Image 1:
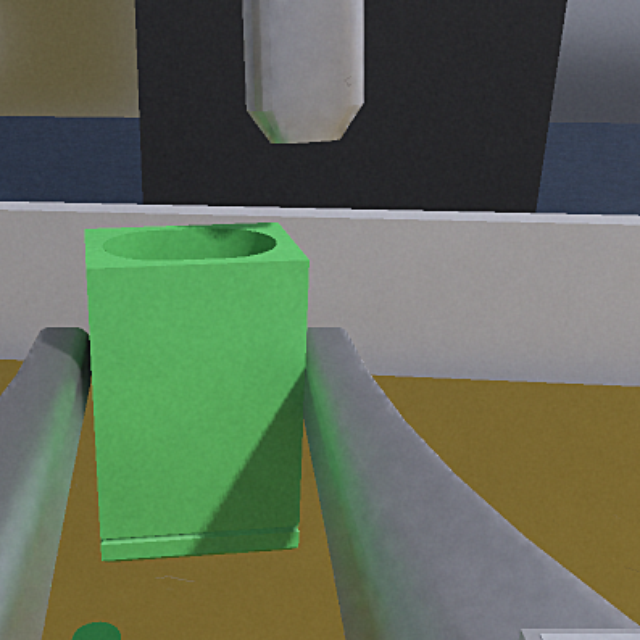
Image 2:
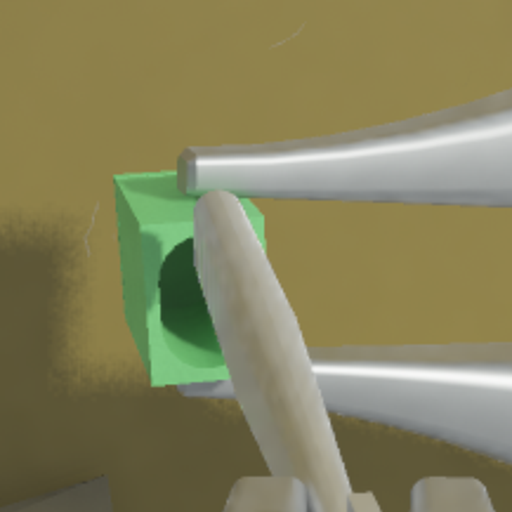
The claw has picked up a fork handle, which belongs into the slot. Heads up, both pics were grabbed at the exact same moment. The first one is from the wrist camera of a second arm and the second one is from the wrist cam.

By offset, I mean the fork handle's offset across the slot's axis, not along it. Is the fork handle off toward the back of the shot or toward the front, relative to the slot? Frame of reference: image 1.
Toward the back
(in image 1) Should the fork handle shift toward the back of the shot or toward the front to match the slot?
Toward the front
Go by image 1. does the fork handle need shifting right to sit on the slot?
no
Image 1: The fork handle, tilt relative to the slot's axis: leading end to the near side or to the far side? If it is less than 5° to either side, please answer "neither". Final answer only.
neither
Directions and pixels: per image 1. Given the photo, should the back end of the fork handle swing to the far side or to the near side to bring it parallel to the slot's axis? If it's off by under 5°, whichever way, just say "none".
none
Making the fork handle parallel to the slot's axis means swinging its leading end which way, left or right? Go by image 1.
left
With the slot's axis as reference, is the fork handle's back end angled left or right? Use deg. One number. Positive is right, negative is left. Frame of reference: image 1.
-2.9
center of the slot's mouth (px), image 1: [189, 243]
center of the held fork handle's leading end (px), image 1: [305, 140]
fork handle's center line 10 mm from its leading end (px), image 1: [303, 53]
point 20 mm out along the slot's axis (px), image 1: [188, 76]
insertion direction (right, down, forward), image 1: [0.01, 0.92, 0.39]
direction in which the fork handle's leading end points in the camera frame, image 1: [0.06, 0.94, 0.33]
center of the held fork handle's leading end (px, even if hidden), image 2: [216, 231]
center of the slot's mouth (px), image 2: [207, 302]
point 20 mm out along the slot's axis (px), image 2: [229, 340]
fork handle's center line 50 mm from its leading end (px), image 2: [262, 349]
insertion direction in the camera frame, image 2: [-0.24, -0.44, 0.87]
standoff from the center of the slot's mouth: 12.3 mm
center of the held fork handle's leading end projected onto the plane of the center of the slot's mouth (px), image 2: [202, 212]
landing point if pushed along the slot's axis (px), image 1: [301, 239]
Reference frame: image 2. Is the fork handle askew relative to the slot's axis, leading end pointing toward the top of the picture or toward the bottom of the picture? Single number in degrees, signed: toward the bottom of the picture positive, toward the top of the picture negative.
-2.4
